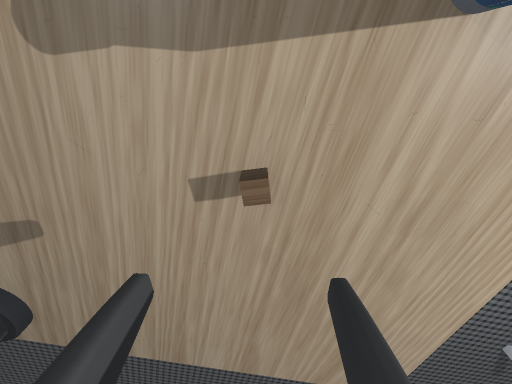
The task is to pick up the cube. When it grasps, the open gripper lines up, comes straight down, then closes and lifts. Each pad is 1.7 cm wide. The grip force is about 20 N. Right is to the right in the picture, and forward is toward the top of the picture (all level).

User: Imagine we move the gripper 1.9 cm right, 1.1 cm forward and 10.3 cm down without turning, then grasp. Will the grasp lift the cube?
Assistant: Yes

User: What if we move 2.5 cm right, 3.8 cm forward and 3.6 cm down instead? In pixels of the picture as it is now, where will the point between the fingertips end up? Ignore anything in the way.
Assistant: [291, 179]

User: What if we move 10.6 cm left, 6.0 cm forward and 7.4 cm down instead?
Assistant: [80, 119]

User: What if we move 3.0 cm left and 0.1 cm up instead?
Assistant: [175, 285]

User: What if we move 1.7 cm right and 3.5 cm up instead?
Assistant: [281, 375]
